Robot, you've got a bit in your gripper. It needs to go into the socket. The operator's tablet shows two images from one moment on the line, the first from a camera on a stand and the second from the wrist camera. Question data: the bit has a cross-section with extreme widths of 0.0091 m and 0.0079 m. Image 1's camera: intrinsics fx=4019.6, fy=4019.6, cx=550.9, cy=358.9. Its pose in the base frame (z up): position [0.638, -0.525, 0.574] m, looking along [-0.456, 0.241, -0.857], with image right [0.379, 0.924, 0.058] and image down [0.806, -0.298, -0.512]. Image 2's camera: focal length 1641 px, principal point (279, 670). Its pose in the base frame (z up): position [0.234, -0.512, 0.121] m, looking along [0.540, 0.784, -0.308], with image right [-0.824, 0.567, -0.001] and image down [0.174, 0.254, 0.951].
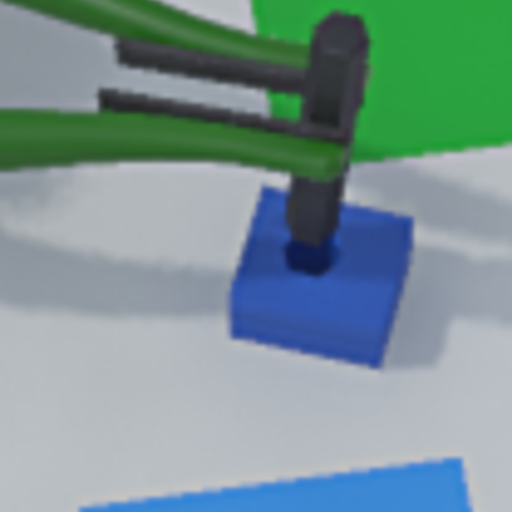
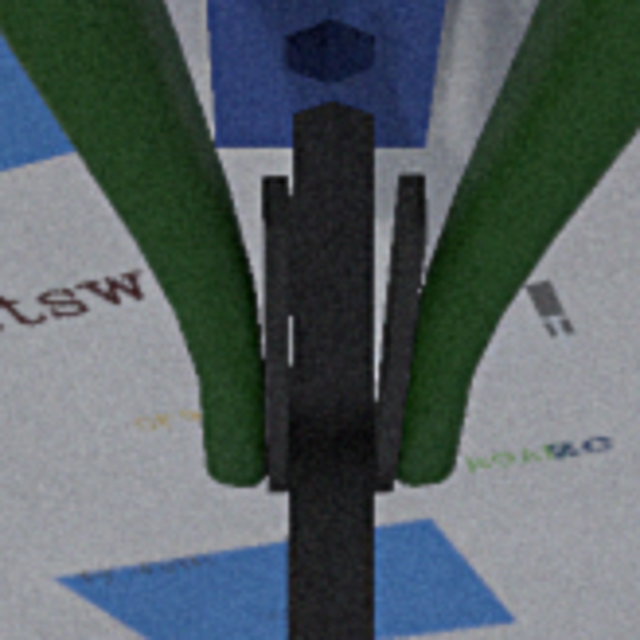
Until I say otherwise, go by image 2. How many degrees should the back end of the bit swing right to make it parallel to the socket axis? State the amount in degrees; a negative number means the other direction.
+1
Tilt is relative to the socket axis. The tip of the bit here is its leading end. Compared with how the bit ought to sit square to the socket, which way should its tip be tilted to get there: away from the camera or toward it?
Away from the camera
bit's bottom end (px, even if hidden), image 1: (310, 224)
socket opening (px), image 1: (311, 251)
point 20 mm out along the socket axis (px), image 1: (312, 185)
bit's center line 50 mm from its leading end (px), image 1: (338, 56)
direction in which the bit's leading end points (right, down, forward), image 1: [-0.14, 0.48, 0.86]
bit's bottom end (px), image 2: (332, 123)
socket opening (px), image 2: (329, 56)
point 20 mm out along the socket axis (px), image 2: (331, 231)
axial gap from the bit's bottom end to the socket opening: 0.0079 m
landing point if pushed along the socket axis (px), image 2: (332, 55)
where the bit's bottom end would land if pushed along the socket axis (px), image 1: (310, 250)
